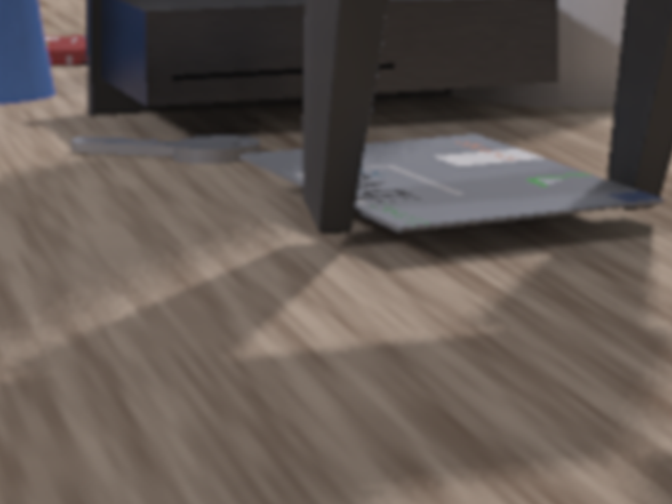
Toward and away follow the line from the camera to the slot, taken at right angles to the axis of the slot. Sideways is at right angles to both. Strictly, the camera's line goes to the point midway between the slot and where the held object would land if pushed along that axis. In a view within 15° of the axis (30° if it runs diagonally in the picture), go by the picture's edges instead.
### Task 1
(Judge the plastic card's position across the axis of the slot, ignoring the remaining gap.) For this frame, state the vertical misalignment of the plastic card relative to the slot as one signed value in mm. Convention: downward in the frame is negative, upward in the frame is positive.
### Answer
-7.8 mm
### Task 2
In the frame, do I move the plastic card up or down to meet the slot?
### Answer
up
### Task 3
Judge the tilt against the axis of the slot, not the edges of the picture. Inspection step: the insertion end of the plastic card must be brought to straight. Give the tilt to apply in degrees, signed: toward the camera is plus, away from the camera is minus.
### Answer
-6°
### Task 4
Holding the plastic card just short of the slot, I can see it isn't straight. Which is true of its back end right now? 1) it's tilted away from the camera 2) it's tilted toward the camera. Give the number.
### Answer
1
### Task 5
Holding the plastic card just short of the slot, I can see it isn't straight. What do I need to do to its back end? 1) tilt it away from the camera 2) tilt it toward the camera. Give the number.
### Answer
2
